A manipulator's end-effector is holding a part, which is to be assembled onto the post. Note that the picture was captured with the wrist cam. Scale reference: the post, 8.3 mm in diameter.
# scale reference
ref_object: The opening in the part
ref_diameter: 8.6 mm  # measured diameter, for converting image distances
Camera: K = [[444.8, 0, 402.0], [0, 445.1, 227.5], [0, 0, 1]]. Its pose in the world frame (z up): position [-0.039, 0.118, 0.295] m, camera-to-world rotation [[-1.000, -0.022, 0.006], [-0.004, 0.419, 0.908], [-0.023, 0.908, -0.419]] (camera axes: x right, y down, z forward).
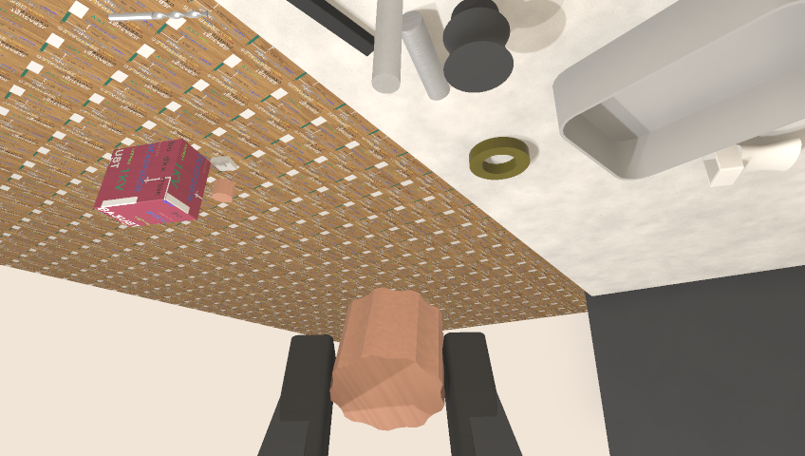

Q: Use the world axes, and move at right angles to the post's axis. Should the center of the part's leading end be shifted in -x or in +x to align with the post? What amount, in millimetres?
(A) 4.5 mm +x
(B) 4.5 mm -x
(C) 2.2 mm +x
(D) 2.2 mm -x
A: A

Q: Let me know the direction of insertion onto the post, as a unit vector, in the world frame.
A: [0.00, 0.00, -1.00]

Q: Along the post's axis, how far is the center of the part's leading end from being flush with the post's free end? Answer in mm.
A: 69.6 mm

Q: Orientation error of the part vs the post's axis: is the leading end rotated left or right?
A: Right

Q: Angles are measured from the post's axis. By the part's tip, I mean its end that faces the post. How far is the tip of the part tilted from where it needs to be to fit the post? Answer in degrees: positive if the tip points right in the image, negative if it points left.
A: +4.1°

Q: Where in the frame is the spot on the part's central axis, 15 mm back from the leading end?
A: (387, 381)

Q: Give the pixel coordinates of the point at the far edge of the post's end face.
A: (385, 93)

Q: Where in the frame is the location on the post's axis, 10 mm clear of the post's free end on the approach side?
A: (384, 111)

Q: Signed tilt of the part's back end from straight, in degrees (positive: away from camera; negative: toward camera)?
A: -32.2°

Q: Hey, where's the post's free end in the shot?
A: (386, 83)

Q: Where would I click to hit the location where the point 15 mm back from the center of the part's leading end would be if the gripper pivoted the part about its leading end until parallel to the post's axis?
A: (391, 397)

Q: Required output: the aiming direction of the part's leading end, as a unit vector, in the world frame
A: [-0.05, 0.53, -0.84]

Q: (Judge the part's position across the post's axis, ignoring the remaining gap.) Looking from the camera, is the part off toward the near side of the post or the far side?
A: Near side

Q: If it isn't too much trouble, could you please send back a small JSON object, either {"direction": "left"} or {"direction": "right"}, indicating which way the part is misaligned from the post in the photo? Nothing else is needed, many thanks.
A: {"direction": "right"}

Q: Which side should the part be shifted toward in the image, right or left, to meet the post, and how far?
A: Left, 4.5 mm

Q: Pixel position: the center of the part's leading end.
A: (394, 324)

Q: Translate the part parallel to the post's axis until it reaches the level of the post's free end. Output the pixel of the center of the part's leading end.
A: (401, 81)

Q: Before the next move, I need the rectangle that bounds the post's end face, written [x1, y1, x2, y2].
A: [371, 73, 400, 93]
